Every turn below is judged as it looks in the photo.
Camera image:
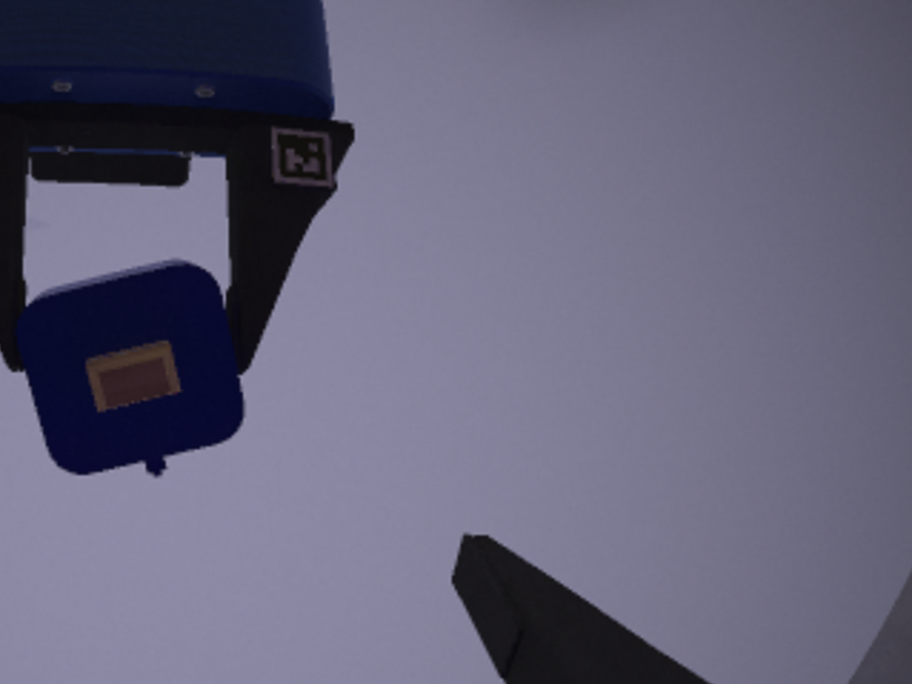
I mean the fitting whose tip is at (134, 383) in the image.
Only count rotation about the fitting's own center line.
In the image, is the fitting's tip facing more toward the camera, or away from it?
Toward
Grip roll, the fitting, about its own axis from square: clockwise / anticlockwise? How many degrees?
Anticlockwise, 15°
